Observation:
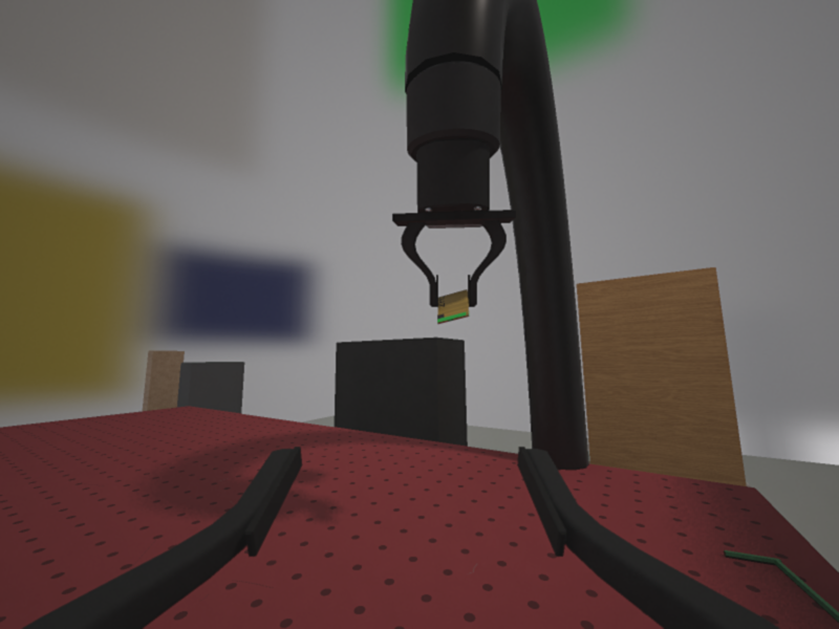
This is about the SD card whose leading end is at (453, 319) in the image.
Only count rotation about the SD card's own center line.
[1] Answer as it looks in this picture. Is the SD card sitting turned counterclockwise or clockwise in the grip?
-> Counterclockwise
